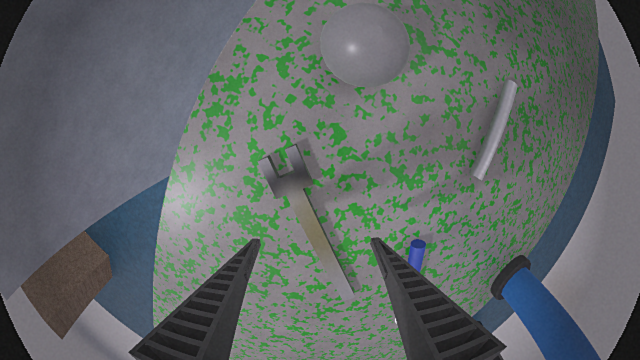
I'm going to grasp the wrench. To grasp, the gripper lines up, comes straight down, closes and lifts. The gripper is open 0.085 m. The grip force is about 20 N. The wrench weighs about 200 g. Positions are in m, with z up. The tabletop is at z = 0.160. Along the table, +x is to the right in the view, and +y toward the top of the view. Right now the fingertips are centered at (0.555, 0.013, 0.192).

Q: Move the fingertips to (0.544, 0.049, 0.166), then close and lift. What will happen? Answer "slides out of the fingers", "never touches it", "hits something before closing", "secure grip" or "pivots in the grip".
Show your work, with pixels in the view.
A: Open fingertips: (250, 185) and (354, 185)
Their height above the table: 0.006 m
Way in: clear.
The fingers overlap it by 0.003 m from their tips.
Width at the pads: 0.033 m
Once gripped, the pads press on it about 15° from head-on.
Weight: about 200 g
Center of mass: (316, 234), 0.051 m horizontally from the middle of where it's gripped
The pads can hold that.
Answer: secure grip

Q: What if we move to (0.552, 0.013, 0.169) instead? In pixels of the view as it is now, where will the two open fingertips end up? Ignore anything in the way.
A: (263, 226) and (361, 225)

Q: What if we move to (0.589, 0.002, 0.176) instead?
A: (306, 241) and (401, 237)

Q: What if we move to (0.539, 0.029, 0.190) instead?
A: (238, 221) and (350, 222)
